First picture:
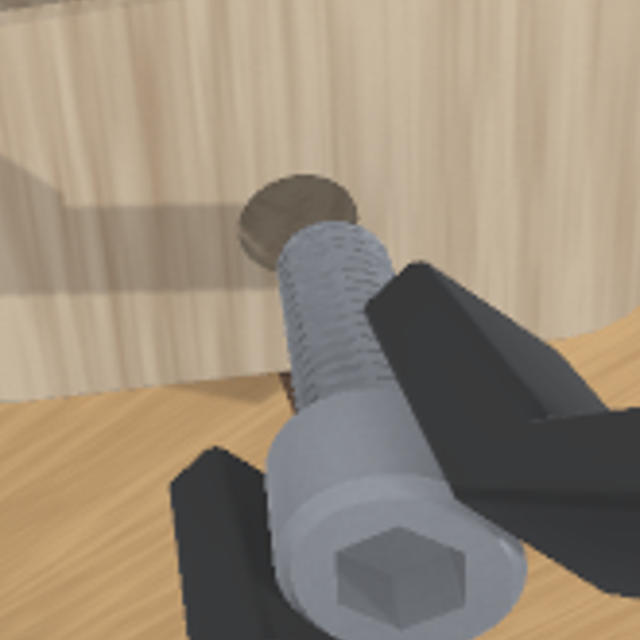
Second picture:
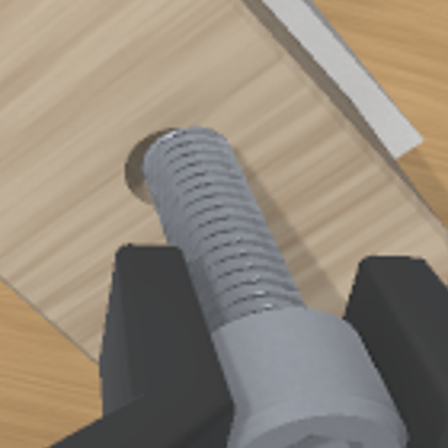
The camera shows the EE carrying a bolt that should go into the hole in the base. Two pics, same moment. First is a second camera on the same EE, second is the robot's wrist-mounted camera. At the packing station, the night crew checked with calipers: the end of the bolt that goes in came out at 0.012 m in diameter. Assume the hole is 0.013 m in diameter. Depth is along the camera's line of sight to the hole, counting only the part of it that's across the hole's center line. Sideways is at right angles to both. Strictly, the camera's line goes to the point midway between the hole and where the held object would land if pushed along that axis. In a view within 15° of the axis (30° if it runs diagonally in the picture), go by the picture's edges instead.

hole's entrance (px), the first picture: (297, 225)
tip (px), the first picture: (332, 265)
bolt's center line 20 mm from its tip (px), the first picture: (357, 380)
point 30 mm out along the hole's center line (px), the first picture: (379, 408)
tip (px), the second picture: (185, 159)
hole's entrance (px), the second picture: (172, 168)
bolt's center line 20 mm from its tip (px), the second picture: (233, 274)
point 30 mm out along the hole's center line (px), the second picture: (231, 322)
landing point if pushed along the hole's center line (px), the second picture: (179, 143)
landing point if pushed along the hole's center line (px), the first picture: (323, 245)
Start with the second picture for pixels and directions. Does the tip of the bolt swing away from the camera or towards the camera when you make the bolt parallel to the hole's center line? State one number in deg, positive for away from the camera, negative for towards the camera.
9
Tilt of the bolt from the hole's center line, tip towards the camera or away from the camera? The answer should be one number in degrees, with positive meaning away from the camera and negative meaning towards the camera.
-9
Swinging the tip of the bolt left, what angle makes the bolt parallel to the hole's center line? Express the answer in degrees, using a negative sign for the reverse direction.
0
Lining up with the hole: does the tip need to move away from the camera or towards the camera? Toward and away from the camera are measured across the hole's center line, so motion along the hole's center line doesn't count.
away
